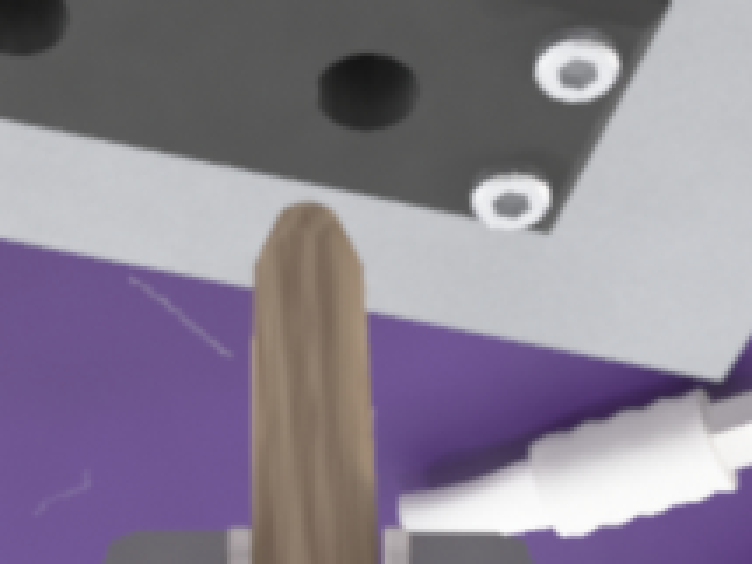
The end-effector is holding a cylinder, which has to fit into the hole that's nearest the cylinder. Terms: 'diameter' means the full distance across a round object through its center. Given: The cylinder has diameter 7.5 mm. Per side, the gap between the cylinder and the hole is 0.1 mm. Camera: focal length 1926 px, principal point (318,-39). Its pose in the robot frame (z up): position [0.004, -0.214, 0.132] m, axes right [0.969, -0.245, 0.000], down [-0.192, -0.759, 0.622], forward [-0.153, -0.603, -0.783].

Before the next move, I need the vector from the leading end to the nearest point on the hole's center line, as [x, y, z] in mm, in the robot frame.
[4.5, 0.1, 0.0]
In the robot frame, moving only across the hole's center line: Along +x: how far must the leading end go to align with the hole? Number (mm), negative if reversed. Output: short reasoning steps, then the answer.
Move right ≈ 4.4 mm, along [0.97, -0.23, 0.00]
Move to the far side ≈ -1.1 mm, along [-0.23, -0.97, 0.00]
x: 4.4 × 0.97 + -1.1 × -0.23 = 4.5 mm
Final answer: +4.5
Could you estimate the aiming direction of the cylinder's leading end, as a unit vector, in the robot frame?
[-0.02, 0.03, -1.00]
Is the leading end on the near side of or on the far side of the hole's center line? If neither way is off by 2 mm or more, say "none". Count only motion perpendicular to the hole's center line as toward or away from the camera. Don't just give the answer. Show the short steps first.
Leading end at (307,223), hole at (367,92)
Gap along the axis ≈ 12.1 mm
Pushed straight in, it lands at (307,104)
Its miss has a component of 11.1 px to the far side
Scale that way ≈ 10.02 px/mm
Offset = 11.1 / 10.02 = 1.1 mm
Final answer: none
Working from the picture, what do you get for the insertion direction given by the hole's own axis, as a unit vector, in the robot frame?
[0.00, 0.00, -1.00]
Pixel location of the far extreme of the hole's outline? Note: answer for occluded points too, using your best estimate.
(367,130)
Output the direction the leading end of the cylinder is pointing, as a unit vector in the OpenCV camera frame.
[-0.02, -0.64, 0.77]
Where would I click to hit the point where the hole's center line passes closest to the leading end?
(370,211)
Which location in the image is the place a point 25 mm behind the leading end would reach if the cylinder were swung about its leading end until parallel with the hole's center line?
(305,533)
